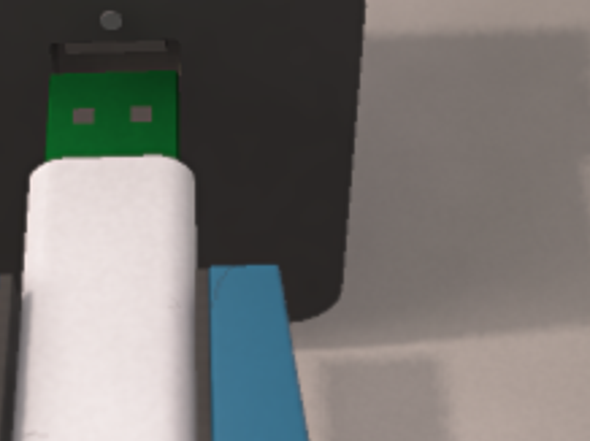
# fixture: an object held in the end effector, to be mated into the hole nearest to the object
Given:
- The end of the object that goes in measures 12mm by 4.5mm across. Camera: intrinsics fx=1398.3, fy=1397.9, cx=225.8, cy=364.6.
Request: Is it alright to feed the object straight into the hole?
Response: Yes. It's lined up and straight, so push it straight in.

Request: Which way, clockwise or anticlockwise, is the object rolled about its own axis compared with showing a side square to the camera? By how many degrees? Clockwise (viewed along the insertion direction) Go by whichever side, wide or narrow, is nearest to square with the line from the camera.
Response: 6° anticlockwise
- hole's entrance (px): (116, 59)
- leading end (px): (115, 87)
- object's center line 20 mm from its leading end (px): (111, 254)
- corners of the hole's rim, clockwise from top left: (48, 43), (179, 39), (181, 76), (55, 79)
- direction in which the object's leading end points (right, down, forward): [-0.02, -0.84, 0.55]
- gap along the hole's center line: 3.6 mm
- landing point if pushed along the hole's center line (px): (116, 59)
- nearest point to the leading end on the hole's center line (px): (115, 87)
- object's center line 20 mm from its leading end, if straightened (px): (110, 254)
